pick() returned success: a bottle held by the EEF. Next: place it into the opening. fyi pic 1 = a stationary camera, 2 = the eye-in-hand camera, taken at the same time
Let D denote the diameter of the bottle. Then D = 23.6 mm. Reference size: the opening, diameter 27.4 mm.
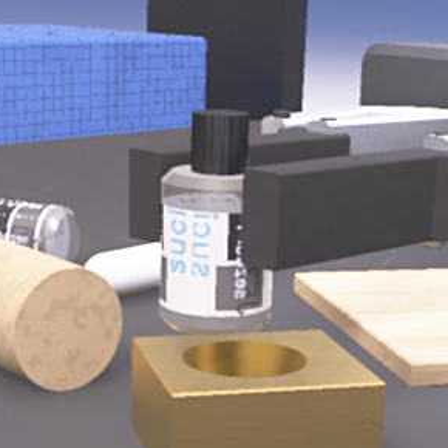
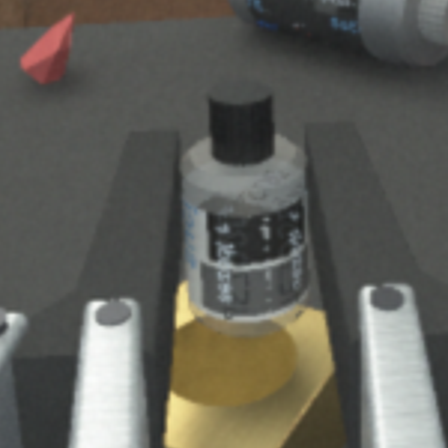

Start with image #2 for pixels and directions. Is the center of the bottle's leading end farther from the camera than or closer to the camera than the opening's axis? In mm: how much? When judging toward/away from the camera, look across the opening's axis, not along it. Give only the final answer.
Farther, 4.7 mm
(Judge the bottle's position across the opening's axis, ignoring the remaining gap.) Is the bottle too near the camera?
No
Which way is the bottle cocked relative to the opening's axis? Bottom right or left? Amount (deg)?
0.0 degrees
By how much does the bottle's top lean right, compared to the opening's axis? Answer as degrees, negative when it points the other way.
0.0
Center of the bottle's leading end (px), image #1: (214, 323)
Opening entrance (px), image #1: (244, 358)
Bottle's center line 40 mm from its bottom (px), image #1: (220, 135)
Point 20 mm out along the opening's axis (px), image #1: (247, 267)
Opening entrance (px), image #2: (226, 355)
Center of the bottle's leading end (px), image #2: (249, 305)
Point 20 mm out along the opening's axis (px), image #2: (221, 263)
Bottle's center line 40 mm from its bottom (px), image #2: (241, 115)
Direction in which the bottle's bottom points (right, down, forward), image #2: [0.03, 0.96, 0.27]
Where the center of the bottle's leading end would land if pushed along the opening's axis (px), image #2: (250, 338)
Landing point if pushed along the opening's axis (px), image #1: (213, 357)
